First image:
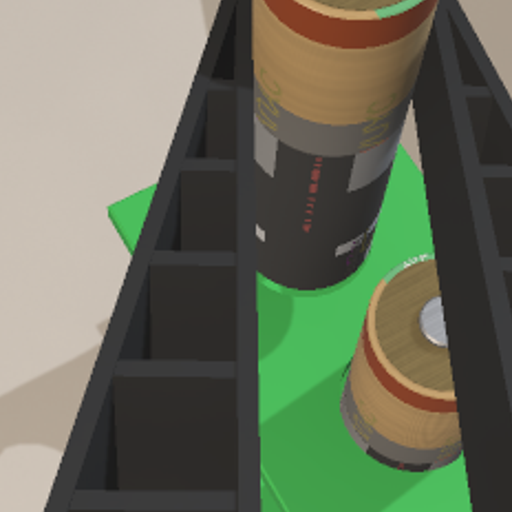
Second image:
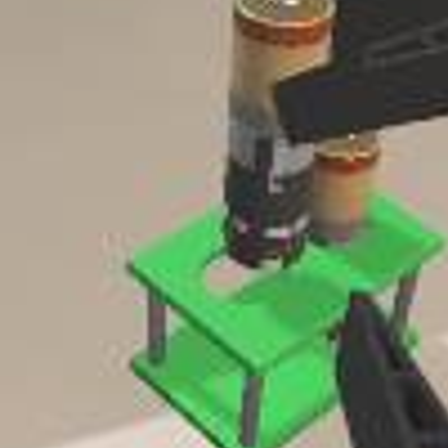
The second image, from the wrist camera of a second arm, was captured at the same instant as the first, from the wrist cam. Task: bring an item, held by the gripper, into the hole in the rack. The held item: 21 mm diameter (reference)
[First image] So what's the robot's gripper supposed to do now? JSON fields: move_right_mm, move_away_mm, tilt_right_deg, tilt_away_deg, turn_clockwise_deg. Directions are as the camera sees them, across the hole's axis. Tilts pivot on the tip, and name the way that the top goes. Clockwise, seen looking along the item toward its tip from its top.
{"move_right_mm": -0.1, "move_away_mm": 4.4, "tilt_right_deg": 0, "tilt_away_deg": 0, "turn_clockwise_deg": 0}
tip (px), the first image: (304, 228)
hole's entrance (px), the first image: (303, 233)
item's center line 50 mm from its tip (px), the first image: (336, 43)
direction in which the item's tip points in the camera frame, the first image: [-0.07, 0.47, 0.88]
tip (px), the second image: (263, 243)
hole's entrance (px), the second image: (243, 273)
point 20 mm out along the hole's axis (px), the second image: (248, 214)
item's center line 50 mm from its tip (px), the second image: (278, 77)
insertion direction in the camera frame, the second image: [0.02, 0.59, 0.81]
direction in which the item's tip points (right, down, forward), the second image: [0.02, 0.59, 0.81]
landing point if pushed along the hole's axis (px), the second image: (260, 272)
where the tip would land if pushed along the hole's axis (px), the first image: (299, 257)
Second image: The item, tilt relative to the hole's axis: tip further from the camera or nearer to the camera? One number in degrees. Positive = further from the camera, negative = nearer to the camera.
0.0
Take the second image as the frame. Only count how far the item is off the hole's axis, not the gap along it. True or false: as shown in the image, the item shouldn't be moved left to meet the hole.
False
